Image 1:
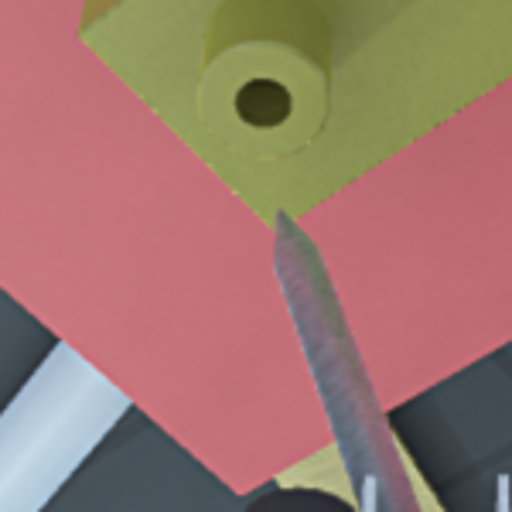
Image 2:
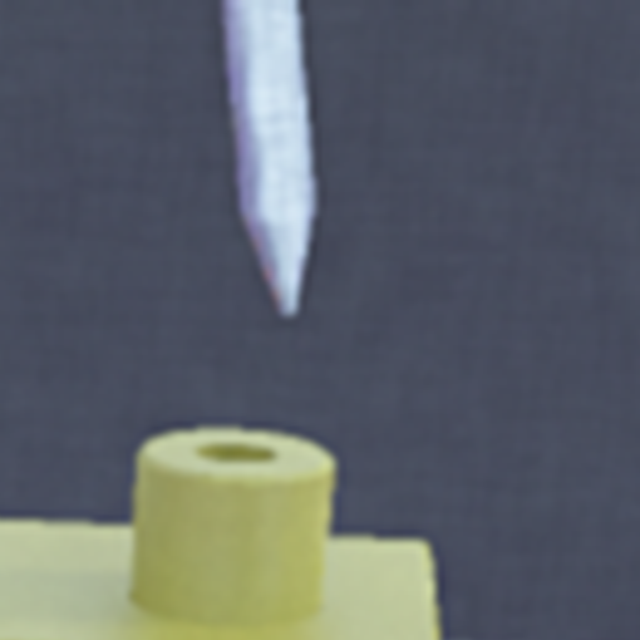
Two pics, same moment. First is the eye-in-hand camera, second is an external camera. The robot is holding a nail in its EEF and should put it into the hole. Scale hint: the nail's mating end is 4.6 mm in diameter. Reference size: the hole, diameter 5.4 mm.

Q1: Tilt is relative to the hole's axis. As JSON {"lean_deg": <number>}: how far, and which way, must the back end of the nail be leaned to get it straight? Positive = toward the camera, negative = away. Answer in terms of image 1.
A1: {"lean_deg": 3}

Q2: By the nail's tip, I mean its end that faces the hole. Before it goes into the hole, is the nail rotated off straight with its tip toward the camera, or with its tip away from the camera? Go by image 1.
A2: It's rotated with its tip toward the camera.

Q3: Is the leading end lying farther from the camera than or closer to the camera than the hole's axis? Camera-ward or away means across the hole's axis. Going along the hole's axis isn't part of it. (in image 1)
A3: Farther

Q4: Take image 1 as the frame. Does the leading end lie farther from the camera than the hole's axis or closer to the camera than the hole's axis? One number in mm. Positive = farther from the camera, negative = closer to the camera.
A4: 6

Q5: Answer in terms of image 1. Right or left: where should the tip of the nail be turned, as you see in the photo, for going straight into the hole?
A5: right

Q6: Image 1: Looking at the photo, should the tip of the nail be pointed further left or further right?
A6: It should be pointed further right.

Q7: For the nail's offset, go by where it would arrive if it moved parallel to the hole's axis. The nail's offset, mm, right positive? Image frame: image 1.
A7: 2 mm

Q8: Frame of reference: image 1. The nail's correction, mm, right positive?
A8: -2 mm

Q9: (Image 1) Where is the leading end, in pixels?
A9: (279, 211)

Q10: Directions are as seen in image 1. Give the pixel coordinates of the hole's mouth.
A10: (263, 103)

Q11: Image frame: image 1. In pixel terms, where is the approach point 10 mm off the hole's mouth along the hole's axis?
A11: (258, 165)

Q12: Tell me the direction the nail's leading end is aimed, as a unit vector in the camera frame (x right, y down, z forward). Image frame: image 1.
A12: [-0.22, -0.75, 0.62]

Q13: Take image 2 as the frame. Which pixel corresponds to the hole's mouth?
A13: (236, 453)

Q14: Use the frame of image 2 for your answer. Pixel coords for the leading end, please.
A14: (287, 314)

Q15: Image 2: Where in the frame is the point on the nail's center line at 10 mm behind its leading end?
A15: (273, 160)

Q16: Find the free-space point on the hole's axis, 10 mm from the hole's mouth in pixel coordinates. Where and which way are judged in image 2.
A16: (247, 301)

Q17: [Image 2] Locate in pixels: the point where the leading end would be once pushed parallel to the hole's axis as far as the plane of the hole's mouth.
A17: (278, 432)

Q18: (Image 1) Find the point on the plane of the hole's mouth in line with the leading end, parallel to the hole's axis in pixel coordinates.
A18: (282, 162)
